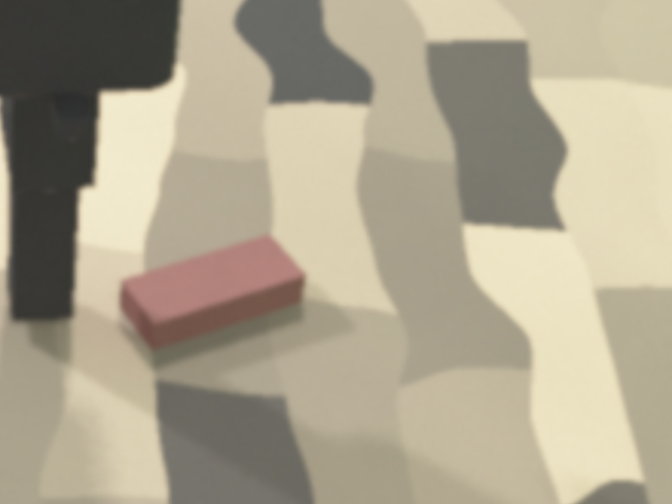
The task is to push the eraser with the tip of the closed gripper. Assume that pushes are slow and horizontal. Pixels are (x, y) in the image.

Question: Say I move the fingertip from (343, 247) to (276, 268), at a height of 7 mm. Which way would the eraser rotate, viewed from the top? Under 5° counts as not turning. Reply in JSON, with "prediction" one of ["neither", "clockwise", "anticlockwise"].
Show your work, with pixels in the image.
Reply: In the image, it goes mostly left.
The center of mass is at (212, 291).
The push's line passes through the center of mass.
Pushing left, through the center of mass, slides it with almost no turn.
Answer: {"prediction": "neither"}
